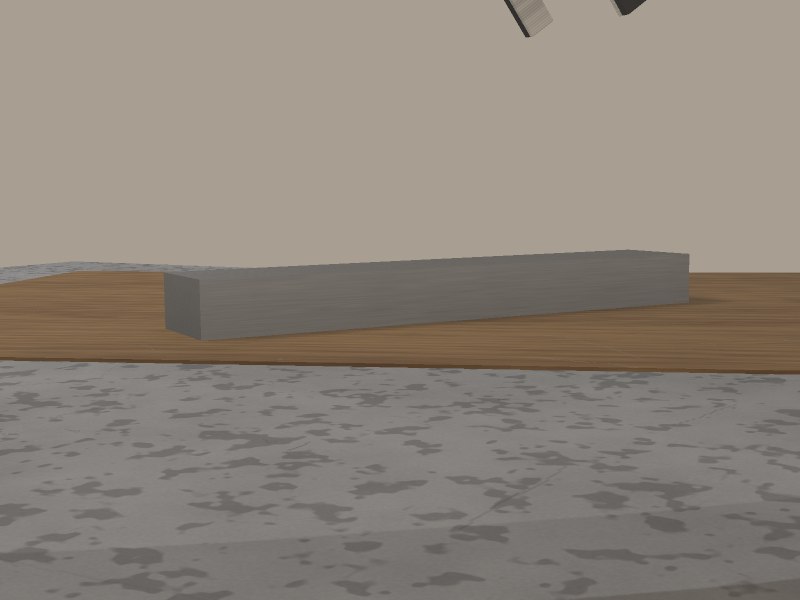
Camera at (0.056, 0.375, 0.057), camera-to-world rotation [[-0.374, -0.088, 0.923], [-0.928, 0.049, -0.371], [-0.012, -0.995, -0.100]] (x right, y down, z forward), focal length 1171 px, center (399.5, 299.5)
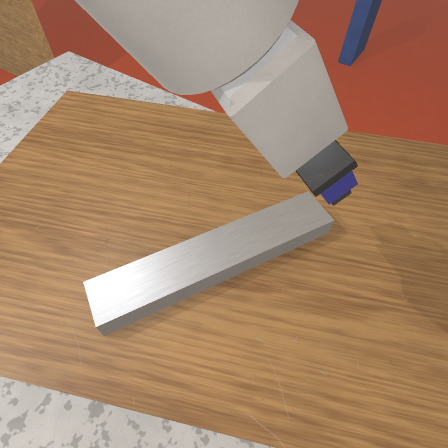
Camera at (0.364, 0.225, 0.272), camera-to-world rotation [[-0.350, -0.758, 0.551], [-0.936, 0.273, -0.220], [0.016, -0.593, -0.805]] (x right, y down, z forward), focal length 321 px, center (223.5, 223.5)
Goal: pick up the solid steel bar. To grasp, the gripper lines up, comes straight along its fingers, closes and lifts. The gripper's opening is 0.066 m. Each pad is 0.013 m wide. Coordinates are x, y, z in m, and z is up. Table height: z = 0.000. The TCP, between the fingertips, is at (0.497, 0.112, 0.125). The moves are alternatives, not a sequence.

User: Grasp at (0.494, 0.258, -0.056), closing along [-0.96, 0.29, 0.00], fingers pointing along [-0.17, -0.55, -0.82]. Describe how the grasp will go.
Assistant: A finger hits the table on the way in.

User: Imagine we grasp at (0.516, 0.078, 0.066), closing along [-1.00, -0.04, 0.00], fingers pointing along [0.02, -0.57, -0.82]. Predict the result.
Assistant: The fingers miss it, and close on air.
